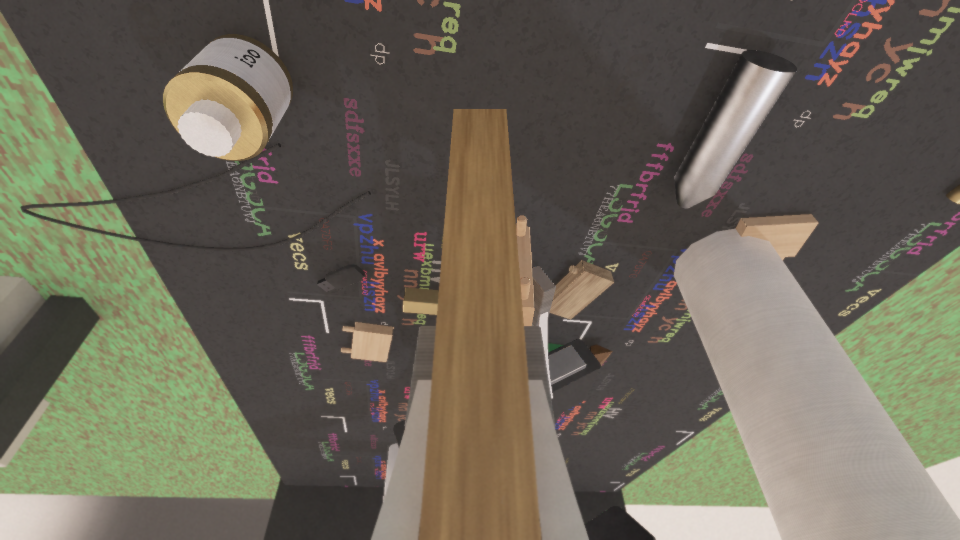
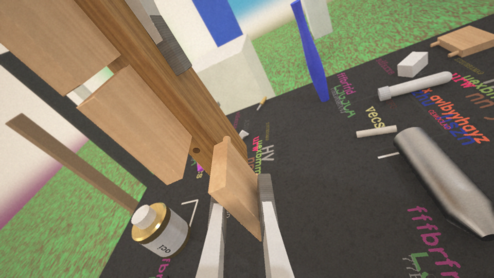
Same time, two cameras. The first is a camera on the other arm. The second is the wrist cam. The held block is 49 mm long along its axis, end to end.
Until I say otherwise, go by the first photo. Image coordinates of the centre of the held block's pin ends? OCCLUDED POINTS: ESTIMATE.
(523, 247)
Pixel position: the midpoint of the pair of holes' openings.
(470, 248)
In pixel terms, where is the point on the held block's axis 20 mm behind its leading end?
(520, 275)
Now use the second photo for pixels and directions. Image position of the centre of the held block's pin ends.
(242, 157)
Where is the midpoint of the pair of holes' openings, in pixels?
(212, 168)
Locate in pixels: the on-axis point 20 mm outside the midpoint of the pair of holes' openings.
(210, 189)
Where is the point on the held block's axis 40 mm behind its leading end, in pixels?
(244, 204)
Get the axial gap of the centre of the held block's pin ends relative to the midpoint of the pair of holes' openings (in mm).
0.7 mm
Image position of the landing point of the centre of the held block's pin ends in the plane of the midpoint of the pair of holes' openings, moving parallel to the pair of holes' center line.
(242, 157)
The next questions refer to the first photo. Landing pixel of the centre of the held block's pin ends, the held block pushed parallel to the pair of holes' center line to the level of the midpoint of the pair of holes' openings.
(523, 246)
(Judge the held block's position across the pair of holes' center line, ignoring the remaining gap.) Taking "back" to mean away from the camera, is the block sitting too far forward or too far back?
too far back
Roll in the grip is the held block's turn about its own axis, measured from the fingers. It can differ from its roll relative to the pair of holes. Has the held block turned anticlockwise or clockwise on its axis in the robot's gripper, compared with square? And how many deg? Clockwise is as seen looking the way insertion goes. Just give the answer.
Anticlockwise, 30°
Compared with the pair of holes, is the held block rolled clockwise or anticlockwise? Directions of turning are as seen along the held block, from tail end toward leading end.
Anticlockwise
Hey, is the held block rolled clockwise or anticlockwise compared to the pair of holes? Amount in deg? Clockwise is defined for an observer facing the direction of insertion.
Anticlockwise, 2°
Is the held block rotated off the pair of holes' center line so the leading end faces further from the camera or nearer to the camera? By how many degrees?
Further, 1°
